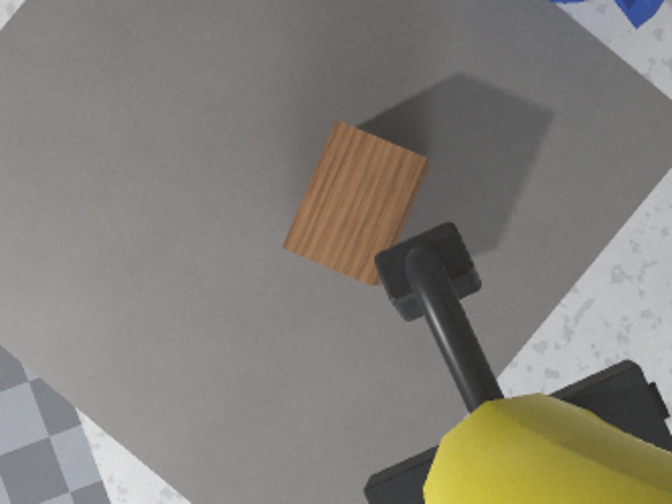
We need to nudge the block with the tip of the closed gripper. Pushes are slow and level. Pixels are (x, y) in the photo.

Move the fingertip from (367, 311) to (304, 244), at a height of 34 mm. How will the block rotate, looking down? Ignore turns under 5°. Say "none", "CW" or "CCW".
CW
